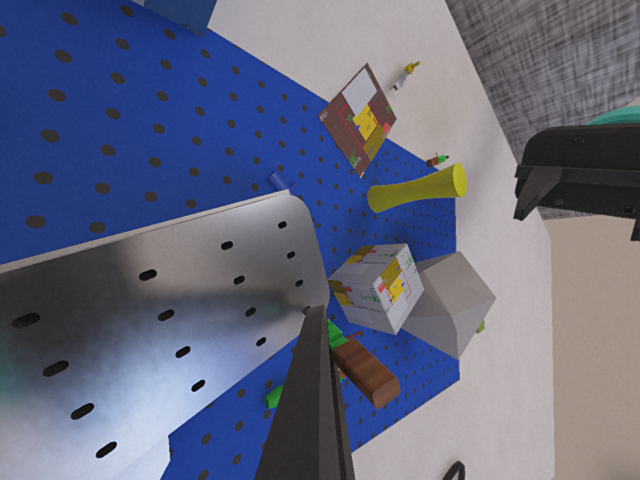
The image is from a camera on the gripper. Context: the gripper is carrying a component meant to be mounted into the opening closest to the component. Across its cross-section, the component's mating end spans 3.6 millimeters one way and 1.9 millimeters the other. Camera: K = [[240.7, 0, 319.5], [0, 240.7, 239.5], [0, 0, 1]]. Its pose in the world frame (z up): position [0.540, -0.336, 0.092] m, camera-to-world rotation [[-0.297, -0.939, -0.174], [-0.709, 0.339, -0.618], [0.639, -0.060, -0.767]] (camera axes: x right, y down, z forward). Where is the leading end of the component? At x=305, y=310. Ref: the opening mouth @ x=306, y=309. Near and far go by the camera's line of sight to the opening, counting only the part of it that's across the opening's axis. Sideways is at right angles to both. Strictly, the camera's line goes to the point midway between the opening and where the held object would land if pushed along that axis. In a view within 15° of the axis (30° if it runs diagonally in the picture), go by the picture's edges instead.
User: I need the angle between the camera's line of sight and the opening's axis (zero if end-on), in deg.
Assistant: 42
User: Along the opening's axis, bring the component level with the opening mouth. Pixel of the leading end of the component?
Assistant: x=304, y=310
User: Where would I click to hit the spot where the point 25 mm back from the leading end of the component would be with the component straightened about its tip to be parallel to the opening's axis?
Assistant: x=349, y=327
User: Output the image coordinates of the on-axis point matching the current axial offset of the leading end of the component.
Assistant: x=308, y=310
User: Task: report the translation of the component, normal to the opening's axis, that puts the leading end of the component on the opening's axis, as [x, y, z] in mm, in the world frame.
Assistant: [-0.6, -1.3, -0.1]
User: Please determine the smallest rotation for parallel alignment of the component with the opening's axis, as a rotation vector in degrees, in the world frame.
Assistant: [17, -2, 2]
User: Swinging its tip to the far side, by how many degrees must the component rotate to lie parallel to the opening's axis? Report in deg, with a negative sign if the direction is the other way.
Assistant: -14
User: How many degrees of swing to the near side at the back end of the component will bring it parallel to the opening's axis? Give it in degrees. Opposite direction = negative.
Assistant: -14
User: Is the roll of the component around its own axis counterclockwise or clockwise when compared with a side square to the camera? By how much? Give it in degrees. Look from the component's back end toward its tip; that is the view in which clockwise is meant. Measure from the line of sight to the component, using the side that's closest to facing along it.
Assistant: Hard to tell from this view: somewhere between 45 degrees clockwise and 7 degrees clockwise. I'd look again from closer, or from another side.
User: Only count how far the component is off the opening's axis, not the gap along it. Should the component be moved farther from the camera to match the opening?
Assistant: Yes
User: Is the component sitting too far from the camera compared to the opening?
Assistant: No
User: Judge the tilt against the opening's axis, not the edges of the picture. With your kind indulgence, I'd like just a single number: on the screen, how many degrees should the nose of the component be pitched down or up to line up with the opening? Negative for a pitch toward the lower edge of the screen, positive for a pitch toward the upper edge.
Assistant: -11°
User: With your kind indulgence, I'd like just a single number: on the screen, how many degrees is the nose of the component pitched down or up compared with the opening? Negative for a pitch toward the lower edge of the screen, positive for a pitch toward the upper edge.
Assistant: +11°
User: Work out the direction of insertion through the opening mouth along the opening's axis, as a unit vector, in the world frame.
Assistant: [0.09, 0.00, -1.00]
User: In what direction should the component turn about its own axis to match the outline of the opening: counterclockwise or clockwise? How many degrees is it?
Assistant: Can't tell exactly from this view: probably between 29 degrees clockwise and 10 degrees counterclockwise. A closer look or another angle would help.
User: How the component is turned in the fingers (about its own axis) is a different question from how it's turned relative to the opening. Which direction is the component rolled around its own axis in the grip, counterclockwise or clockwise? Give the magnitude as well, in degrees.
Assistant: Hard to tell from this view: probably between 7 degrees clockwise and 32 degrees counterclockwise. A closer look or another angle would help.
